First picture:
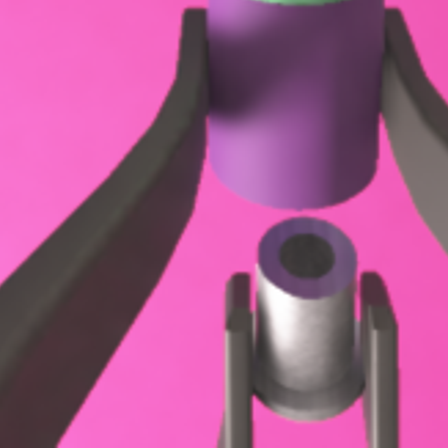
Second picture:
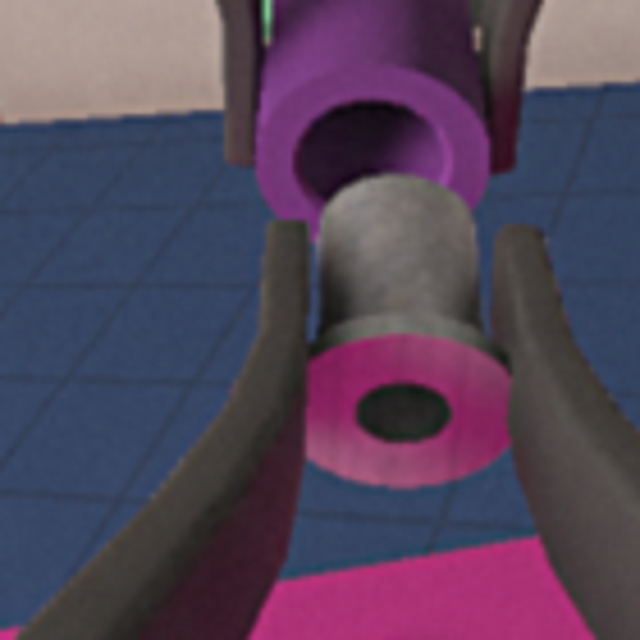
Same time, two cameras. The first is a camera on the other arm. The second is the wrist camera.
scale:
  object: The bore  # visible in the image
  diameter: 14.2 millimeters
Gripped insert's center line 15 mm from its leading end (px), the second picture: (401, 375)
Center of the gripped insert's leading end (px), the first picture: (307, 255)
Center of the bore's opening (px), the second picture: (372, 163)
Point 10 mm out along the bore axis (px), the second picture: (373, 232)
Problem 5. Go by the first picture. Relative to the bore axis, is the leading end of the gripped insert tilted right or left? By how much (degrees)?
0°
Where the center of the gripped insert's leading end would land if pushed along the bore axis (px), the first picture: (308, 167)
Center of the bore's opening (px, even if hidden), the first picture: (293, 153)
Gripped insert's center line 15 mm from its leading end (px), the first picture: (304, 338)
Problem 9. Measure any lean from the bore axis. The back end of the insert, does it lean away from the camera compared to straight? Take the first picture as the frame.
Yes
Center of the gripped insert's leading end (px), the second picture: (396, 232)
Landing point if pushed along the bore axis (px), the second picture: (393, 139)
